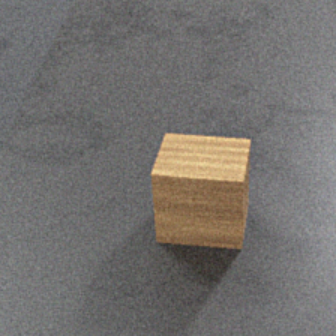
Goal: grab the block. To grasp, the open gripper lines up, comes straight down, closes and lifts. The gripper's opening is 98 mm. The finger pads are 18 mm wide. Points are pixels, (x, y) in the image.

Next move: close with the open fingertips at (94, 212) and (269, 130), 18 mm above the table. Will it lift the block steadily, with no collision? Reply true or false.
false
